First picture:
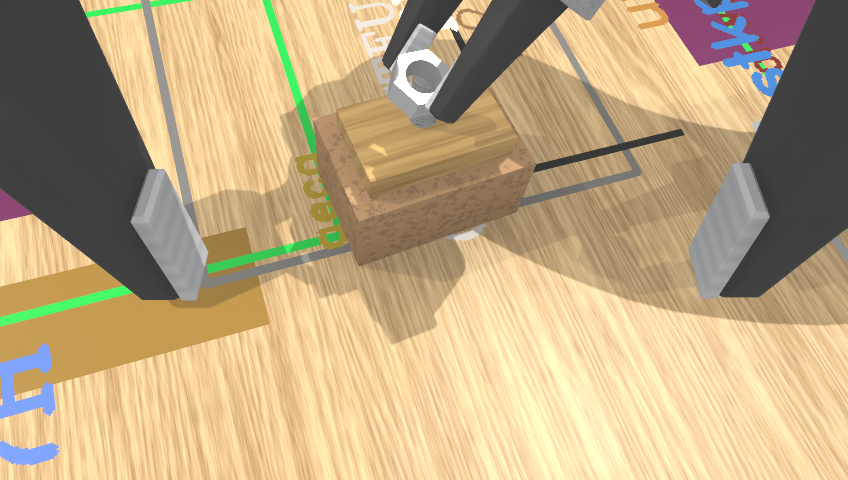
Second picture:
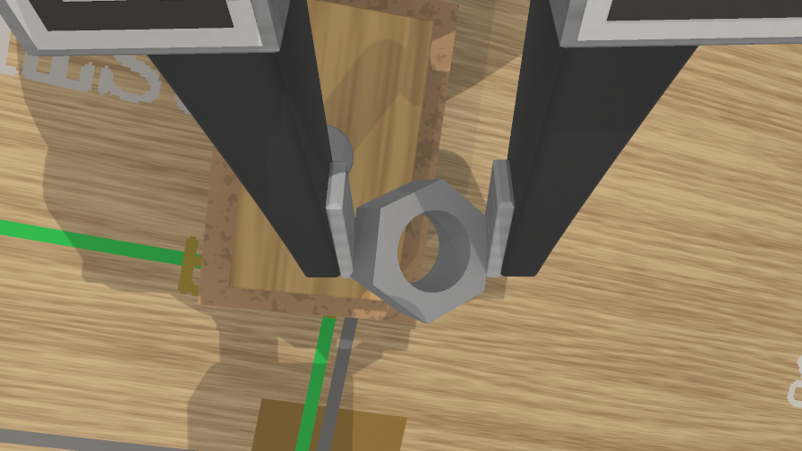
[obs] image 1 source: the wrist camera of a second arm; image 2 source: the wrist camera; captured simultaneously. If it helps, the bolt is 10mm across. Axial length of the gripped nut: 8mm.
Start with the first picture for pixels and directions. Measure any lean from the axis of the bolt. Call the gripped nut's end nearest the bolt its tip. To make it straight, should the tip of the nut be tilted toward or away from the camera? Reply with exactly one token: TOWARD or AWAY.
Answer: TOWARD

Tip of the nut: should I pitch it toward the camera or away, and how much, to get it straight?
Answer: Toward, 10°

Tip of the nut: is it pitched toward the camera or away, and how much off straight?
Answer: Away, 10°

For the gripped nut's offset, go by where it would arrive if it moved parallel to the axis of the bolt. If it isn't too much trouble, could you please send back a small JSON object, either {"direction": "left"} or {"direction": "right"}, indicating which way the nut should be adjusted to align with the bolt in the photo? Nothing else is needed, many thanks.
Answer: {"direction": "right"}

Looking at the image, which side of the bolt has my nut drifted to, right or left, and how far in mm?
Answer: Left, 3 mm

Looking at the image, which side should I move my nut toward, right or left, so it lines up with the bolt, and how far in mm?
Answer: Right, 3 mm

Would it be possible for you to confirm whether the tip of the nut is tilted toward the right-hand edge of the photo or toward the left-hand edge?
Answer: It is tilted toward the left-hand edge.

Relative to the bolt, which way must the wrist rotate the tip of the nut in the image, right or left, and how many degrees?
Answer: Right, 13 degrees

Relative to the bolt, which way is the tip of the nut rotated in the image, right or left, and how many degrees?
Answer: Left, 13 degrees

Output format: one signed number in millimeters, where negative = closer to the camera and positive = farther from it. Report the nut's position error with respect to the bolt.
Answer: -16

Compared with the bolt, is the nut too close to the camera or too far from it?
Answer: Too close
